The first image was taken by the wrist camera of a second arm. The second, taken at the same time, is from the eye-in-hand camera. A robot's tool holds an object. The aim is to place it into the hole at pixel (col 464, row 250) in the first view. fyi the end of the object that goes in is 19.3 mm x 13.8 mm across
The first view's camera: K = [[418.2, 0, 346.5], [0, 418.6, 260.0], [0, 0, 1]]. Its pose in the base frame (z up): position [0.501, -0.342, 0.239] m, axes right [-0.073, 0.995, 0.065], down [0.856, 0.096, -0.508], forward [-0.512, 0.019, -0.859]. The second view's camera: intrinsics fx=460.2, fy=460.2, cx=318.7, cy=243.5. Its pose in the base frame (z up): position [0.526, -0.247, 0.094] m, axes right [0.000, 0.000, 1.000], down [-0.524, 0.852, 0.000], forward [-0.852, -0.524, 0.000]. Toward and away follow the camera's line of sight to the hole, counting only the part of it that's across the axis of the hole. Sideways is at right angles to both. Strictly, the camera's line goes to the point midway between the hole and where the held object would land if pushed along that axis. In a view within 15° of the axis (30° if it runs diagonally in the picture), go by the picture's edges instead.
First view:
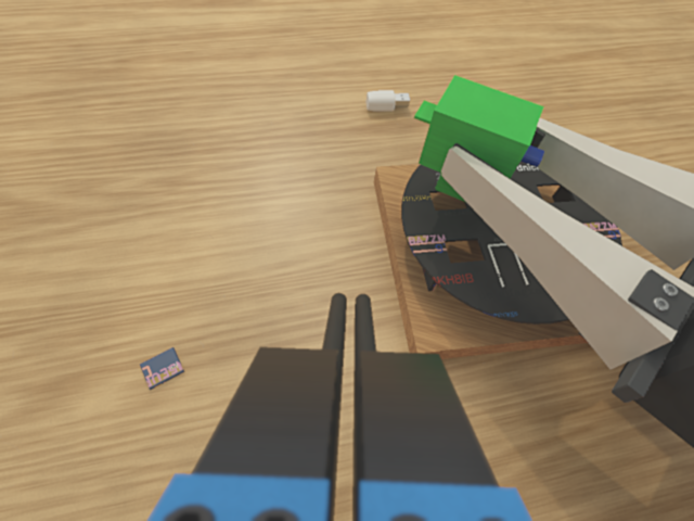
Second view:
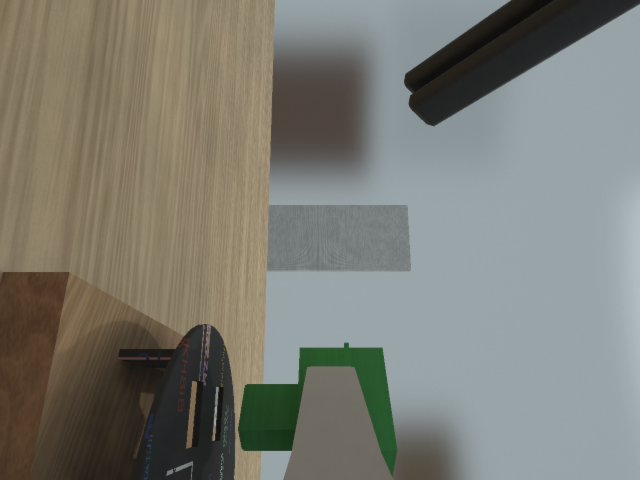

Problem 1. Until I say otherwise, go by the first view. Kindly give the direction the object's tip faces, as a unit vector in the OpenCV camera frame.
[-0.06, 0.51, 0.86]

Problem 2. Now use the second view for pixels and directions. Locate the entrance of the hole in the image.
(195, 413)

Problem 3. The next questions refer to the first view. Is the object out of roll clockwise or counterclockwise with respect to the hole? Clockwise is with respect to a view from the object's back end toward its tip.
Clockwise

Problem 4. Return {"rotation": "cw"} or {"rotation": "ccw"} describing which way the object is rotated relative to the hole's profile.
{"rotation": "cw"}

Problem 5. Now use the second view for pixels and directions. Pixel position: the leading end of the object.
(243, 416)

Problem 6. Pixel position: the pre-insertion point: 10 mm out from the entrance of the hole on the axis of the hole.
(227, 413)

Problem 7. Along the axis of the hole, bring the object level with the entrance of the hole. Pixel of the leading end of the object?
(218, 416)

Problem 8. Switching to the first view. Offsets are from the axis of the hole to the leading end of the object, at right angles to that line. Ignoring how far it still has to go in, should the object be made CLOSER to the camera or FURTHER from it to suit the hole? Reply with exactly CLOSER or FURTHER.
CLOSER

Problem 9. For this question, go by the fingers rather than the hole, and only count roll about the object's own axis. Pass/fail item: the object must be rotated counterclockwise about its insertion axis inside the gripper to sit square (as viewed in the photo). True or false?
False

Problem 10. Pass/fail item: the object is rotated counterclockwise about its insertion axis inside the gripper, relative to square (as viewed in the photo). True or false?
True

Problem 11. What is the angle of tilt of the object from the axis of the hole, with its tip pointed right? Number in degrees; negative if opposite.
0.0

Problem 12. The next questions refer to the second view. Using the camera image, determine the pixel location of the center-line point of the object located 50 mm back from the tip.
(375, 416)

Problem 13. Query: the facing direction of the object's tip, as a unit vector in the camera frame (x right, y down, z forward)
[-1.00, 0.00, 0.00]

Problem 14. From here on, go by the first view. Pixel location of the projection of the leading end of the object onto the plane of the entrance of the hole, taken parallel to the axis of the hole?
(450, 198)

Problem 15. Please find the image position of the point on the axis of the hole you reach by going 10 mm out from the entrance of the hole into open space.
(470, 239)

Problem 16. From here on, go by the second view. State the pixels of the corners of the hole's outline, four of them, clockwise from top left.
(192, 379), (203, 382), (198, 447), (185, 450)

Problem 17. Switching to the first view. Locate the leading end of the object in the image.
(455, 188)

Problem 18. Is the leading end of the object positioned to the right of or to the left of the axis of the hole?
Left

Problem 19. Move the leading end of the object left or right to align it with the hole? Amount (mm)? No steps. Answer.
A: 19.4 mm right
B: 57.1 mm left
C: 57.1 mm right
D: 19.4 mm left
A

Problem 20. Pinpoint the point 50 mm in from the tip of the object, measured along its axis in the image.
(487, 115)

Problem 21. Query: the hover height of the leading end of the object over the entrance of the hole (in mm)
9.3 mm
